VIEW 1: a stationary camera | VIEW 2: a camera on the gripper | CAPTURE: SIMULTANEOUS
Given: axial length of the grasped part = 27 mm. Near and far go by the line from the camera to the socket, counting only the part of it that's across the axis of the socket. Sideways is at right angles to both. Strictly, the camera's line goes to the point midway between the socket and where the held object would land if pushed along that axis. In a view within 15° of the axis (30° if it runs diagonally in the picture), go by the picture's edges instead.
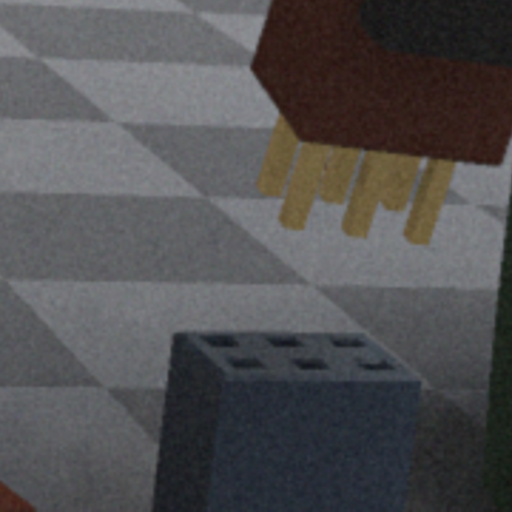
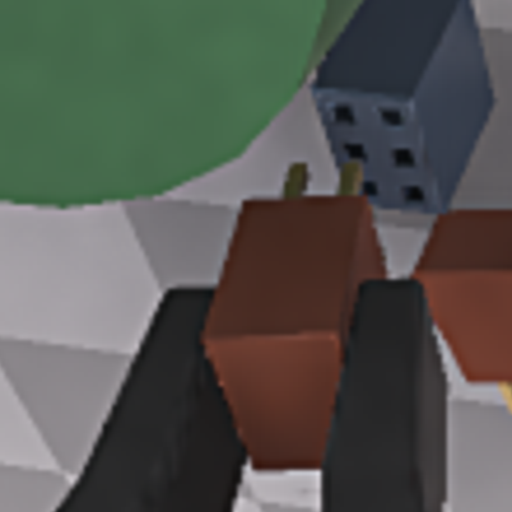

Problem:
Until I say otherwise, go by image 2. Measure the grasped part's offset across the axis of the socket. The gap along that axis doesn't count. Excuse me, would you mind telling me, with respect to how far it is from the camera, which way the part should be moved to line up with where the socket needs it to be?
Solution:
Farther from the camera
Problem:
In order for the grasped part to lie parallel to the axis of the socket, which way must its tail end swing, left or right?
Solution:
Left
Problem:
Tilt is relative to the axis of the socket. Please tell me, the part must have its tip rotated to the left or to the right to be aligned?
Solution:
To the right.
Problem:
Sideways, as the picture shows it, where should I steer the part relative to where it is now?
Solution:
Further right
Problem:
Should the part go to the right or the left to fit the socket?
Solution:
It should go to the right.
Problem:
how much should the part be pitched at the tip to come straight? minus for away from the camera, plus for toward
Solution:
+11°
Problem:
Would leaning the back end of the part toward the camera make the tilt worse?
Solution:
Yes
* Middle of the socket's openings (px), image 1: (296, 352)
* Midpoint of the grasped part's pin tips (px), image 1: (341, 215)
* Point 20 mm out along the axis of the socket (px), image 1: (330, 89)
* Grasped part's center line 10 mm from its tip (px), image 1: (381, 94)
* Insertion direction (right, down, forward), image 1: [-0.12, 0.98, 0.15]
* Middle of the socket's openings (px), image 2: (378, 155)
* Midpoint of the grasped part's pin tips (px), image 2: (338, 212)
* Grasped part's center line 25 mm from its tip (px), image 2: (296, 389)
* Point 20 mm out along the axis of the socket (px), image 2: (308, 296)
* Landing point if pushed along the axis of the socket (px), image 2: (374, 140)
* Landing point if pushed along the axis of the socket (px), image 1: (323, 353)
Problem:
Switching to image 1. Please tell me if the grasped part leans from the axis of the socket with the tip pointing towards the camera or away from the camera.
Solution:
Away
